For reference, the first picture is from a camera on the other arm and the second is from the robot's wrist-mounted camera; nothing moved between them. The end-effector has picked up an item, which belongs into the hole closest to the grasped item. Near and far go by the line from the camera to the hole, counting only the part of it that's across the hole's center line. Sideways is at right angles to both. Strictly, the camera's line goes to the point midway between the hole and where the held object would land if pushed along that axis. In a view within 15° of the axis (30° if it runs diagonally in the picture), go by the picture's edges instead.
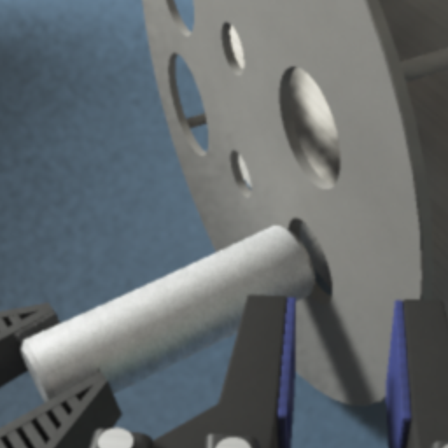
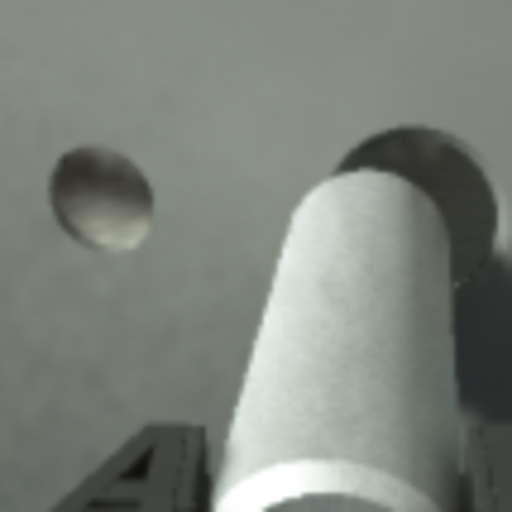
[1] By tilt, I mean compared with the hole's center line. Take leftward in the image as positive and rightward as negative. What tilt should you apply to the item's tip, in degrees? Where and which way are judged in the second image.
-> -7°
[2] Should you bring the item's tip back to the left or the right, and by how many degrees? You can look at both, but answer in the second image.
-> The right, 7°
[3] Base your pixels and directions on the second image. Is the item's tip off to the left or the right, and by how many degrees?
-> The left, 7°
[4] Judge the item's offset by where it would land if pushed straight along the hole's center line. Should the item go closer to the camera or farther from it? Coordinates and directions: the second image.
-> Closer
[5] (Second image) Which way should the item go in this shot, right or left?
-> It should go right.
